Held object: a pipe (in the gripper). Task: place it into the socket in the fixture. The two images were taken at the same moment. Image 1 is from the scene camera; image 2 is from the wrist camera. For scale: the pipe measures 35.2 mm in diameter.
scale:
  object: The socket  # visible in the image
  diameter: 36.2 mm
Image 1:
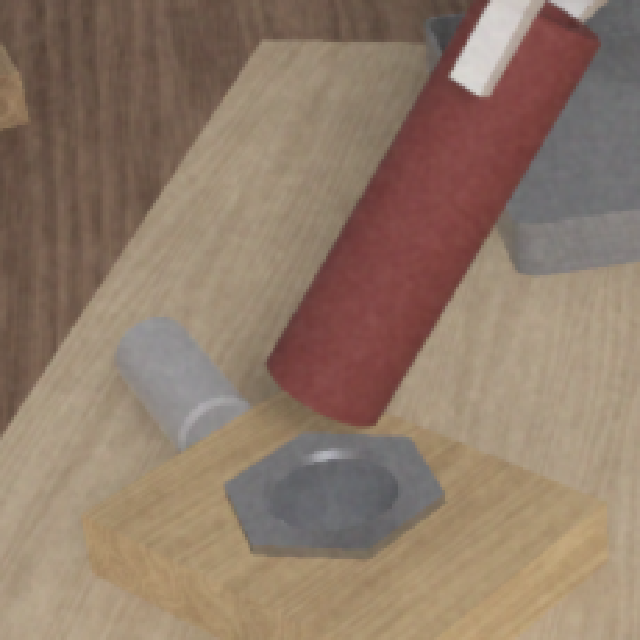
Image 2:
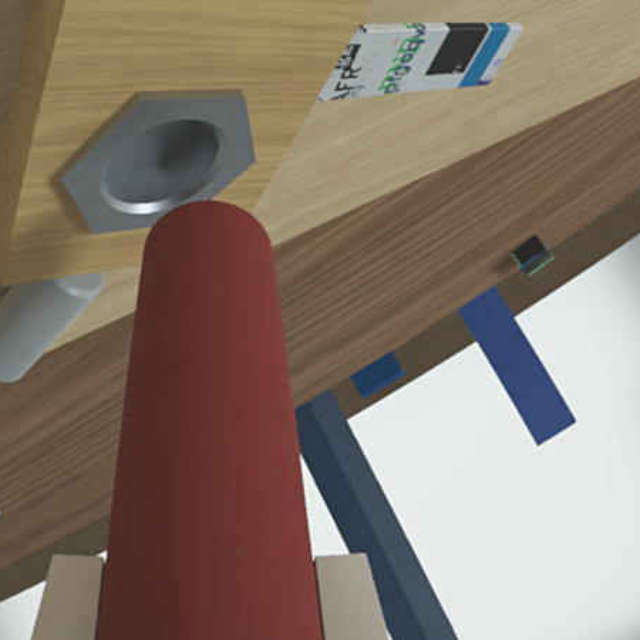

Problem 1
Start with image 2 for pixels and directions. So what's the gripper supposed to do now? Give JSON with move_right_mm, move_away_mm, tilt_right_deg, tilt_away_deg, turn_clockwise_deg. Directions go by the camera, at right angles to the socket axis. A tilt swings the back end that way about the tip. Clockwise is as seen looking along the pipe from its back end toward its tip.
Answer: {"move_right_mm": 0.4, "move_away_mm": 0.1, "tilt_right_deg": 14, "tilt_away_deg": 32, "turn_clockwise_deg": 0}
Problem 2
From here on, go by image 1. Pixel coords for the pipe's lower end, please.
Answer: [323, 390]
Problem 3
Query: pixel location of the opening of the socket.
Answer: [333, 488]
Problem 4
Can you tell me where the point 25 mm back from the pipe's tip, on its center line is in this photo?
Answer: [366, 315]
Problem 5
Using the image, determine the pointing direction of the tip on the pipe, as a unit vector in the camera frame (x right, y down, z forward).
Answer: [-0.51, 0.83, 0.20]
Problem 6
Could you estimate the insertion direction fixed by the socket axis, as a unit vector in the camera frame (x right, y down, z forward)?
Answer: [0.01, 0.88, 0.48]
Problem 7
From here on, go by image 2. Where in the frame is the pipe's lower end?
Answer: [207, 257]
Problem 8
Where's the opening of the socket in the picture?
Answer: [165, 168]
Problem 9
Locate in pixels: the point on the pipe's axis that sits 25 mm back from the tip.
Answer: [208, 312]
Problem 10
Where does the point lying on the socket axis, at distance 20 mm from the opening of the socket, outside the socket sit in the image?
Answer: [191, 220]
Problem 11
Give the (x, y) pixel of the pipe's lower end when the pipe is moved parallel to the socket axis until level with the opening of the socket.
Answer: [164, 169]
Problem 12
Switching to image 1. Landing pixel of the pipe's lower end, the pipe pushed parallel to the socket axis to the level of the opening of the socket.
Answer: [334, 487]
